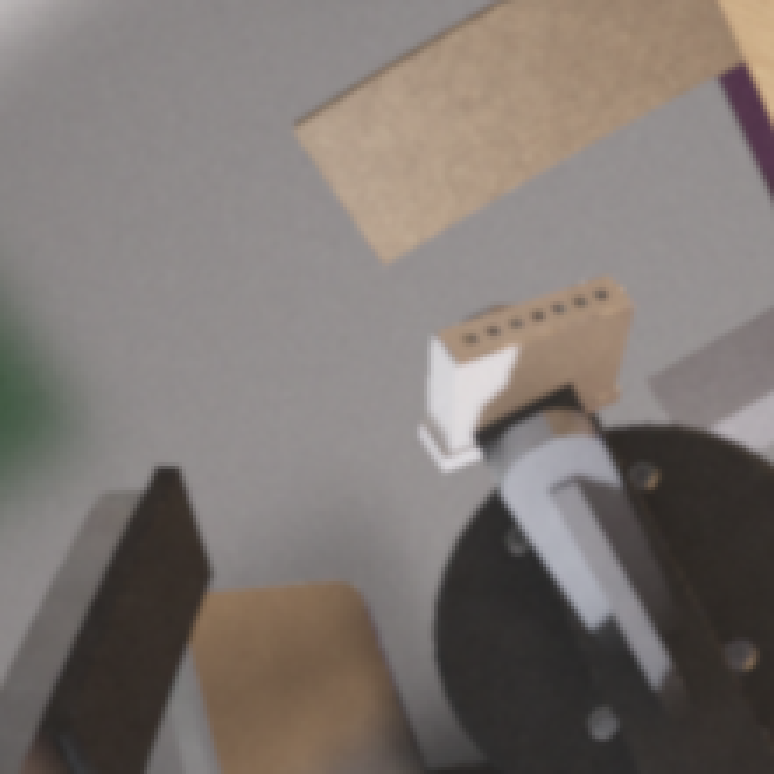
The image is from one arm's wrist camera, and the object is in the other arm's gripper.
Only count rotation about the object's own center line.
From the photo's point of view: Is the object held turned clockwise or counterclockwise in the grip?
Counterclockwise
